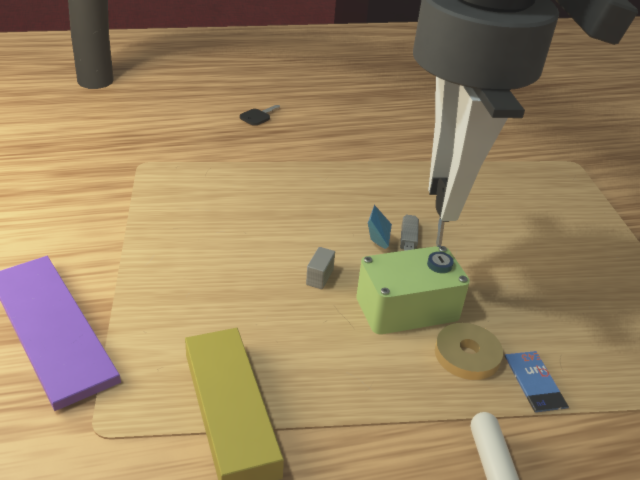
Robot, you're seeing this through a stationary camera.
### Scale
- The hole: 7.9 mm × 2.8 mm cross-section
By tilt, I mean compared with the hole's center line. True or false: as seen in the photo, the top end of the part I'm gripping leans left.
True

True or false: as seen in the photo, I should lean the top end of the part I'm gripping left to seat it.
False

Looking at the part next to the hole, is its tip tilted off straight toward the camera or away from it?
Its tip is tilted off toward the camera.

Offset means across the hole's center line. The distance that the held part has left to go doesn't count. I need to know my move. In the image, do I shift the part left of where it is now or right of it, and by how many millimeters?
Right of it, 4 mm

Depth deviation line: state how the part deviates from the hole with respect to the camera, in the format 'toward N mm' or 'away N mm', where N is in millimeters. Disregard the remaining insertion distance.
away 7 mm

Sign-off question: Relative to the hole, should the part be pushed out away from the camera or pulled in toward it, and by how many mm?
In toward the camera, 7 mm
